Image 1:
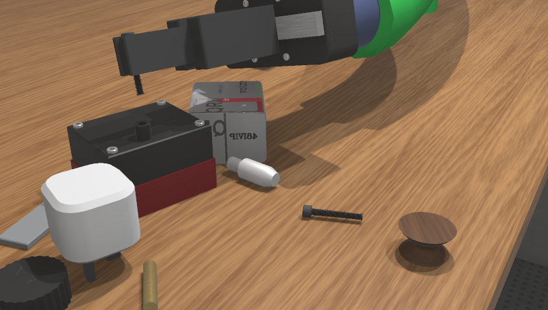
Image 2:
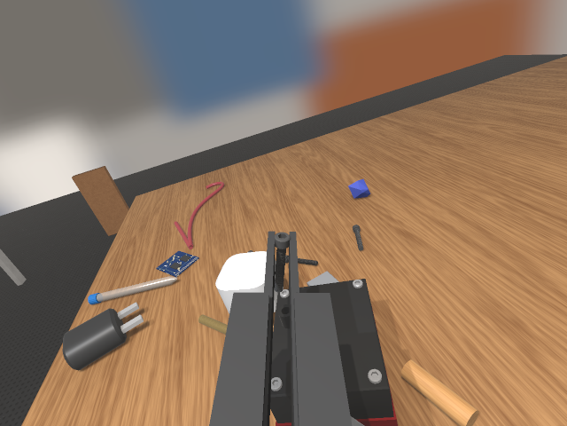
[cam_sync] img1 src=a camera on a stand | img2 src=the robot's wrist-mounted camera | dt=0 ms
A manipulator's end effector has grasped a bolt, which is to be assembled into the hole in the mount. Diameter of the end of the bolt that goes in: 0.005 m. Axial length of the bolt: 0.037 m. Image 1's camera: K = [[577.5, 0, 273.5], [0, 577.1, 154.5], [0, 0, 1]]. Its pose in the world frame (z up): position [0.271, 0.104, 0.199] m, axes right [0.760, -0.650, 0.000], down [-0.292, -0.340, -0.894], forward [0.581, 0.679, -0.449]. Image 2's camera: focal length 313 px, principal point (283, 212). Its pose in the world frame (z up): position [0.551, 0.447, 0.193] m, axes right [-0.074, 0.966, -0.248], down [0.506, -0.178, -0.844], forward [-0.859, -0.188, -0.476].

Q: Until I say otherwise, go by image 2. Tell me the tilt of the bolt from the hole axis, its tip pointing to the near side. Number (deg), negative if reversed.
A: -8
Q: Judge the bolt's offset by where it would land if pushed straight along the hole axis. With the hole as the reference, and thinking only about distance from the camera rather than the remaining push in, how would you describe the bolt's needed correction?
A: Further from the camera
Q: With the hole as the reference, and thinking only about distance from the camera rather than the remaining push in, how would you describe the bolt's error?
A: Closer to the camera than the target
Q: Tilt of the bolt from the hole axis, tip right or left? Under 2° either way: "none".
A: Left
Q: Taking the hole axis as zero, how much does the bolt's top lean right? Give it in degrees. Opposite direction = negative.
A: 16
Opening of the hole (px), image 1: (142, 123)
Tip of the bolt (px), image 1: (140, 94)
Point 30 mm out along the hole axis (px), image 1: (137, 76)
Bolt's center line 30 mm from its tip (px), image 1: (129, 44)
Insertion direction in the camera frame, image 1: [0.00, 0.89, 0.45]
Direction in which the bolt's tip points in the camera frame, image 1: [0.17, 0.97, 0.19]
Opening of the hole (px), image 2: (285, 310)
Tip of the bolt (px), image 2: (278, 289)
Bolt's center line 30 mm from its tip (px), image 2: (281, 247)
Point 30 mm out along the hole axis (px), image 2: (272, 271)
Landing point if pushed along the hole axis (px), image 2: (286, 312)
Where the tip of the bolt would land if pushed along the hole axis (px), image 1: (143, 122)
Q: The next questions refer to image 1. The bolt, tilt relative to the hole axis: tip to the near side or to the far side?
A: Near side
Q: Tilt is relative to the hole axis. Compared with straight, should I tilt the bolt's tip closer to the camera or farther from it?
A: Farther from the camera.
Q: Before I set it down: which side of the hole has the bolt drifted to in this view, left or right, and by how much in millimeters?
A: Right, 0.9 millimeters
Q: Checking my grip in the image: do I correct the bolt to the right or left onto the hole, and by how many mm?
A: Left, 0.9 mm
